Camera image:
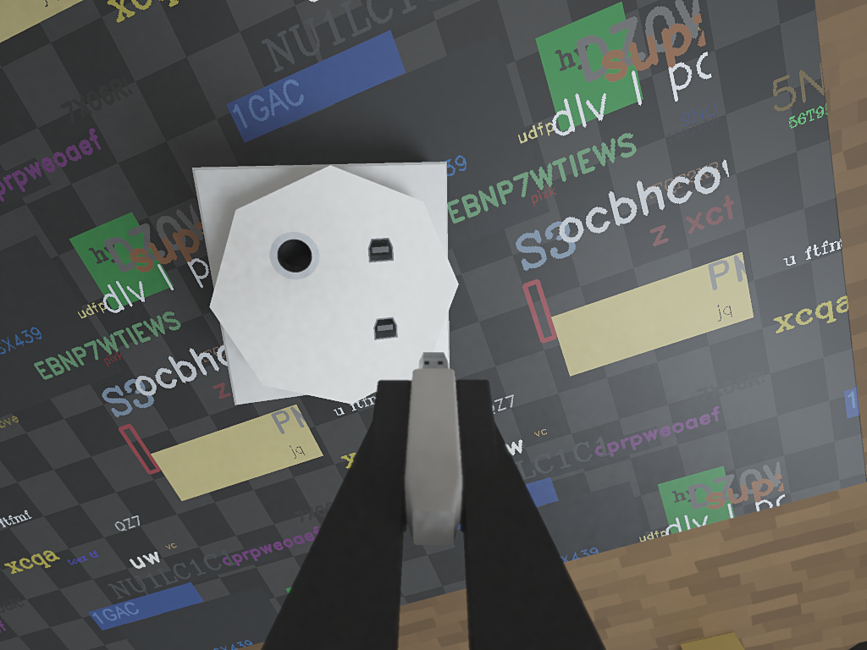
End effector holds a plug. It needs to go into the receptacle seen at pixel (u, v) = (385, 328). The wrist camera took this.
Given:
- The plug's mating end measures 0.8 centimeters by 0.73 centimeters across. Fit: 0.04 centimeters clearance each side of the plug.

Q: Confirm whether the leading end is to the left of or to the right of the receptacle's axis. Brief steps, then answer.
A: Leading end at (433, 362), receptacle at (385, 328)
Gap along the axis ≈ 66.0 mm
Pushed straight in, it lands at (390, 301)
Its miss has a component of 5.4 px to the right
Scale that way ≈ 2.42 px/mm
Offset = 5.4 / 2.42 = 2.2 mm
Answer: right
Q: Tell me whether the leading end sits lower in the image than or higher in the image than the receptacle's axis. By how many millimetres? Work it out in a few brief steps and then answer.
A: Leading end at (433, 362), receptacle at (385, 328)
Gap along the axis ≈ 66.0 mm
Pushed straight in, it lands at (390, 301)
Its miss has a component of 26.5 px toward the top of the picture
Scale that way ≈ 2.34 px/mm
Offset = 26.5 / 2.34 = 11.3 mm
Answer: 11.3 mm higher
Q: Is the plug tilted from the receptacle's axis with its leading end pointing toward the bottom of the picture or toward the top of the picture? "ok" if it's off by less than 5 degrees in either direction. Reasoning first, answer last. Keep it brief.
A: Leading end at (433, 362)
50 mm back along its center line: (433, 514)
If it were straight, that would be at (508, 467)
The difference has a component of 42.8 px toward the bottom of the picture
At about 4.63 px/mm, that's 42.8 / 4.63 = 9.2 mm
Its rear end leans asin(9.2 / 50) = 11° that way, so its leading end points toward the top of the picture
Answer: up
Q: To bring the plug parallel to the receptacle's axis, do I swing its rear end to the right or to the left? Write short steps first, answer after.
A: Leading end at (433, 362)
50 mm back along its center line: (433, 514)
If it were straight, that would be at (508, 467)
The difference has a component of 69.7 px to the left
At about 5.31 px/mm, that's 69.7 / 5.31 = 13.1 mm
Its rear end leans asin(13.1 / 50) = 15° that way, so its leading end points to the right
Answer: right
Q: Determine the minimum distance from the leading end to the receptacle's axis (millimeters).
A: 11.6
